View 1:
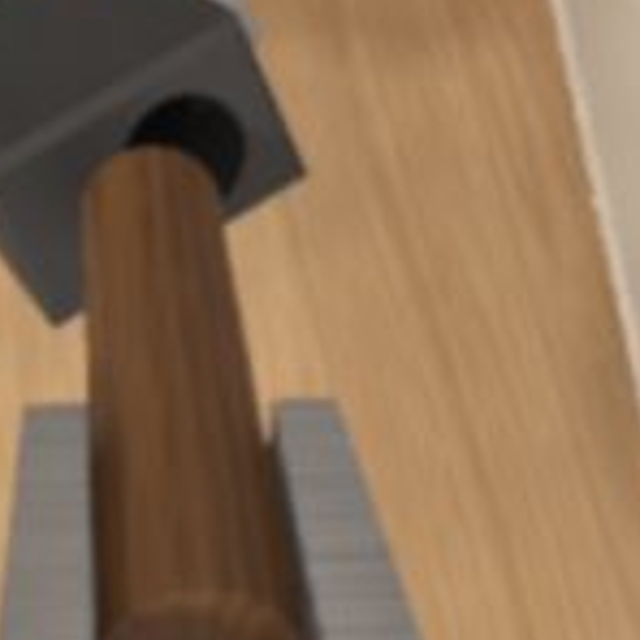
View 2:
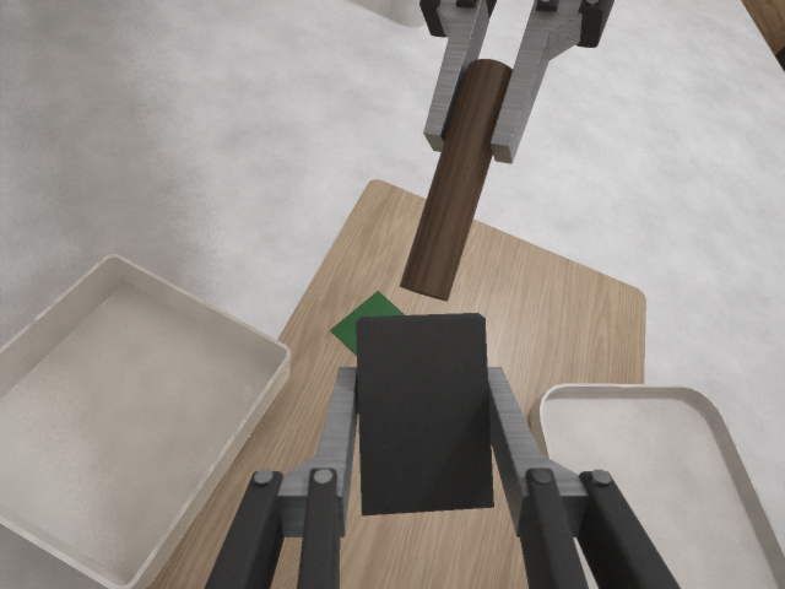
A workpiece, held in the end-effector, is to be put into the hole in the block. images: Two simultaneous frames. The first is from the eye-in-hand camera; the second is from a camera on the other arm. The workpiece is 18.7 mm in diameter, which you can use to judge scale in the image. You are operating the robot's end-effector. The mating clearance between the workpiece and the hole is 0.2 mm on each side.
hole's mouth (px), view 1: (184, 157)
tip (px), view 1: (150, 208)
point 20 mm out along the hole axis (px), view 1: (244, 207)
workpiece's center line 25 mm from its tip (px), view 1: (161, 305)
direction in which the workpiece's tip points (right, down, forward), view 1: [0.01, -0.44, 0.90]
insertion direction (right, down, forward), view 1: [-0.31, -0.32, 0.90]
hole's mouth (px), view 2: (400, 315)
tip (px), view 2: (423, 293)
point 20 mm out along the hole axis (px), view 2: (398, 261)
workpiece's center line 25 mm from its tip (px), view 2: (443, 229)
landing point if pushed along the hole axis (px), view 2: (424, 314)
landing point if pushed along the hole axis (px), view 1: (130, 189)
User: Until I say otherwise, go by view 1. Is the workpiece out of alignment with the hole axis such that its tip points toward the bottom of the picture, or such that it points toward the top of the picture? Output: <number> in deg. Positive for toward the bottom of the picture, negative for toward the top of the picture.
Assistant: -6
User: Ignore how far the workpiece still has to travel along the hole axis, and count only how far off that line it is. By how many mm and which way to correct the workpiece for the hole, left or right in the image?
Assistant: 8.1 mm right
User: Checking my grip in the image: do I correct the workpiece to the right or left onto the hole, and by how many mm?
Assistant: Right, 8.1 mm
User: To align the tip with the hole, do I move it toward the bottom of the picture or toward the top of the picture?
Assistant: up
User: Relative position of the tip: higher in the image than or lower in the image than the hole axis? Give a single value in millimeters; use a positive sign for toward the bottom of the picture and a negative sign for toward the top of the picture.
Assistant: 3.8
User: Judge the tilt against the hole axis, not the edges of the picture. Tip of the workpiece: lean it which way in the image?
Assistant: Left
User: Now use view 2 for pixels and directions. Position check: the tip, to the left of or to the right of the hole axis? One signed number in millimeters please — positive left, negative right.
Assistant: -8.9
